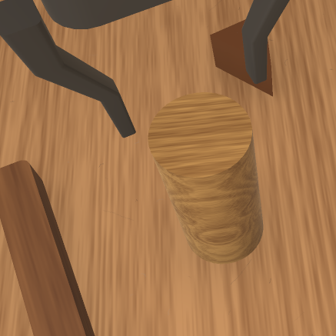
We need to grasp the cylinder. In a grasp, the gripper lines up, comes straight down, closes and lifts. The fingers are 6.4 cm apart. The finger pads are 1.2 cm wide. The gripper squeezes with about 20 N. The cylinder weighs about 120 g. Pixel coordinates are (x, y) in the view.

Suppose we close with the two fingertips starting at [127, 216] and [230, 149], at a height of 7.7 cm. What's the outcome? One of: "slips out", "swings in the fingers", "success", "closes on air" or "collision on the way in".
collision on the way in
